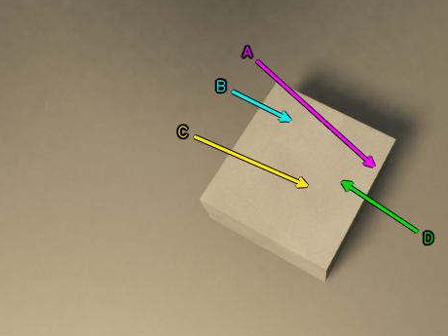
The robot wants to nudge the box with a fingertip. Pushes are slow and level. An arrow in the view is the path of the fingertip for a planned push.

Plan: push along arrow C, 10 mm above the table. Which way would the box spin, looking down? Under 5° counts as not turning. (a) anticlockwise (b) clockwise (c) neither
c
